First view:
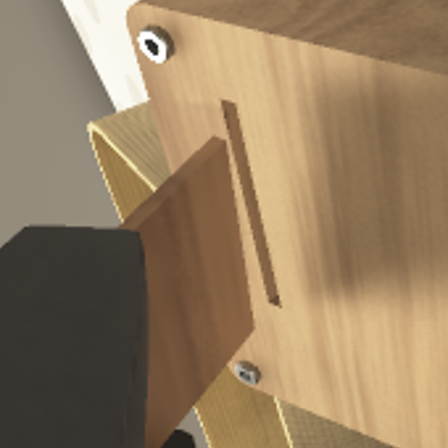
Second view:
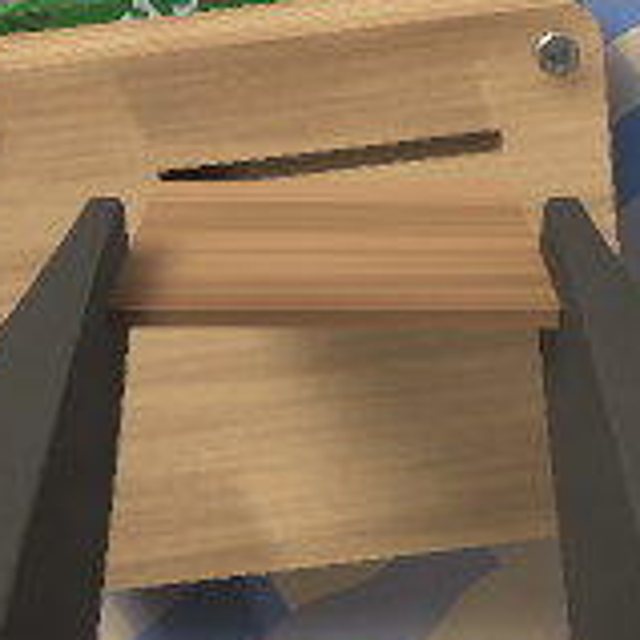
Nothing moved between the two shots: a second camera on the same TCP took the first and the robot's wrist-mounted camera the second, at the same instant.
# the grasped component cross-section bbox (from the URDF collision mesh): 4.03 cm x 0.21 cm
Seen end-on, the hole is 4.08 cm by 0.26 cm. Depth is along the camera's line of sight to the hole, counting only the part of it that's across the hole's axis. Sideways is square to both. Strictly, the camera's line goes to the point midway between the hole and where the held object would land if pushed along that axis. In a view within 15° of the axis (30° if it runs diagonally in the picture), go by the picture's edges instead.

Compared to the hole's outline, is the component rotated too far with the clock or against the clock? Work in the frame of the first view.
with
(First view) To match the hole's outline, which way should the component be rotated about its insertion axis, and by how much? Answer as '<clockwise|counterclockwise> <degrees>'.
counterclockwise 7
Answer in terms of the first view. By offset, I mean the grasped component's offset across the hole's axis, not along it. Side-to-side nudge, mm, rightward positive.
-1 mm
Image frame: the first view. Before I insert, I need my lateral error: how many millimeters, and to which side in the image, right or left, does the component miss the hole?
1 mm, right
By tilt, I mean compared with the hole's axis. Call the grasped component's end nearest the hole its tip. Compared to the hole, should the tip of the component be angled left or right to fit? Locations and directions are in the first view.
Right.
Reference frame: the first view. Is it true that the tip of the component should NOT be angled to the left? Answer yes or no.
yes
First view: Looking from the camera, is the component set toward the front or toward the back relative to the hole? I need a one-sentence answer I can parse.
It is set toward the front.
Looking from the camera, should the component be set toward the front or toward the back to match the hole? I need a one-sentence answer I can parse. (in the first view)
It should be set toward the back.
